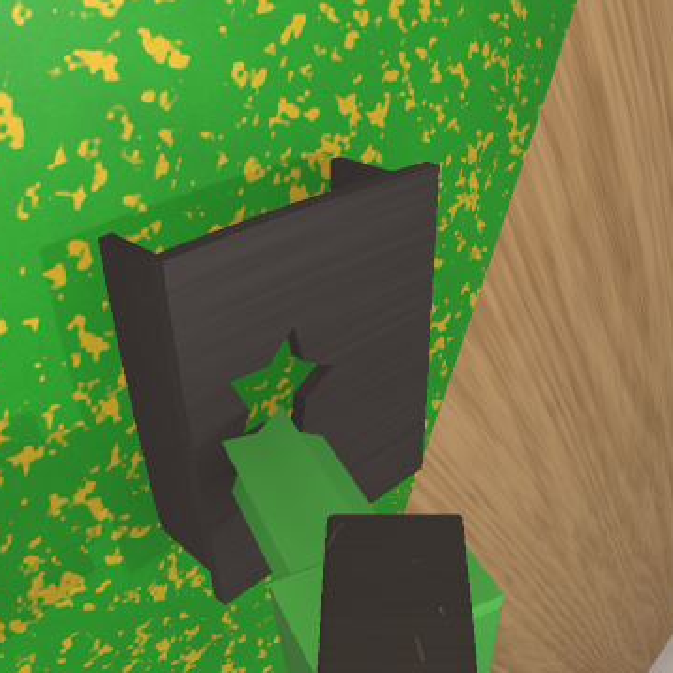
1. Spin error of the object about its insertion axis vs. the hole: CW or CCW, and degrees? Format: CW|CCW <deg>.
CCW 2

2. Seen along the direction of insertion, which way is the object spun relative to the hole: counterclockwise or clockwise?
It's spun counterclockwise.

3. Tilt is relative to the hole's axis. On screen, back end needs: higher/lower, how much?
Higher, 16°

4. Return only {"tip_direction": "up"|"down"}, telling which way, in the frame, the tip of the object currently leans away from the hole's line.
{"tip_direction": "up"}

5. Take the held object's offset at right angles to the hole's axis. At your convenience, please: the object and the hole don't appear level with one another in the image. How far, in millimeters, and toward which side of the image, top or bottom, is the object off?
Toward the bottom, 10.2 mm

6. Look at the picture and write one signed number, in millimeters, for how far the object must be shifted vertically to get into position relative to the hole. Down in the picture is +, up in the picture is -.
-10.2 mm

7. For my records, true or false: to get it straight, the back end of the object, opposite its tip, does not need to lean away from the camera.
False

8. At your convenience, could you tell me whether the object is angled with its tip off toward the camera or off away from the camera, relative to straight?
Away
